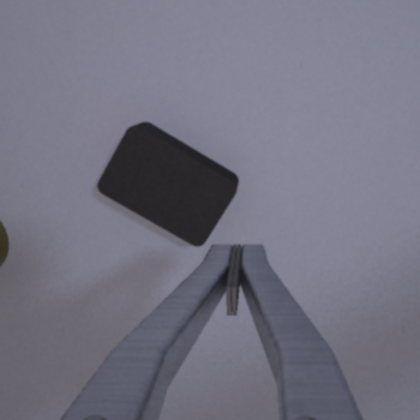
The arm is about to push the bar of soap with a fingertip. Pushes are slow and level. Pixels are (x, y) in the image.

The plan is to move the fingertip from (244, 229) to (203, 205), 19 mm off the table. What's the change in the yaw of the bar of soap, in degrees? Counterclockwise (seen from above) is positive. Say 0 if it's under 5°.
0
